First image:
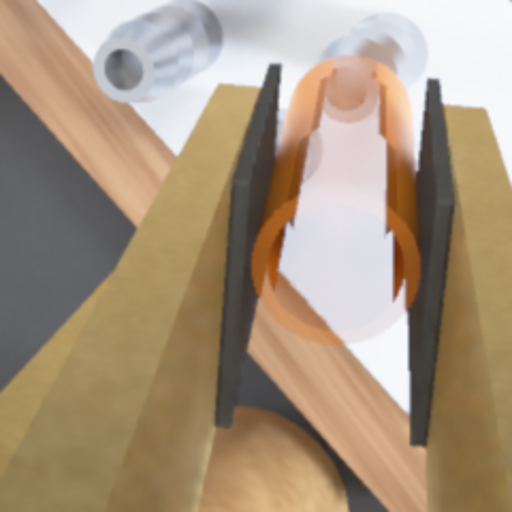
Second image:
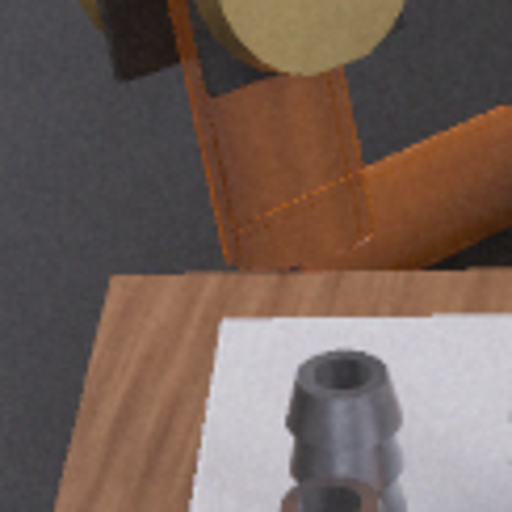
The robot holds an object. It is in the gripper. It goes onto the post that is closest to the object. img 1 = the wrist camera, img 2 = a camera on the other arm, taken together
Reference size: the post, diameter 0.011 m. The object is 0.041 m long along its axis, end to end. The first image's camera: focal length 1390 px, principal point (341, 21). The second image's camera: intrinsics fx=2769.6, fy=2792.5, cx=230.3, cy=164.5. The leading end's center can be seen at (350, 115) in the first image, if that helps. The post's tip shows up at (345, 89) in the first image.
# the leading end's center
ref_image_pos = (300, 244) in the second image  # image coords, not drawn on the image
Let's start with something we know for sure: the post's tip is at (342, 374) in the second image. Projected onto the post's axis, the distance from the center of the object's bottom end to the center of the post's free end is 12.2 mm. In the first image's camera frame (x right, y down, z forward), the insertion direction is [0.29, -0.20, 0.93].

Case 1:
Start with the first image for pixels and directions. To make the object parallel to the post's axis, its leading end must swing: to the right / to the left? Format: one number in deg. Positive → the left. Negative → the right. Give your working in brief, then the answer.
Leading end at (350, 115)
30 mm back along its center line: (340, 217)
If it were straight, that would be at (256, 202)
The difference has a component of 81.4 px to the right
At about 10.42 px/mm, that's 81.4 / 10.42 = 7.8 mm
Its tail end leans asin(7.8 / 30) = 15° that way, so its leading end points to the left
Final answer: -15

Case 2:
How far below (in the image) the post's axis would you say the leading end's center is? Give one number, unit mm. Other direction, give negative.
-0.4

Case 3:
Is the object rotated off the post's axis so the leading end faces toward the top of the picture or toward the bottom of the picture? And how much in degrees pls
2° up
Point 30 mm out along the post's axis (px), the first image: (258, 163)
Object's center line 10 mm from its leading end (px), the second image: (278, 139)
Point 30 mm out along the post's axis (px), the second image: (326, 79)
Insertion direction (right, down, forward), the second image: [0.07, 0.89, 0.46]
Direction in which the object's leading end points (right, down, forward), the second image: [0.21, 0.95, 0.25]
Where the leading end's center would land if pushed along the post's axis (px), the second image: (307, 358)
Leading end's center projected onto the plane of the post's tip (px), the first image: (379, 88)
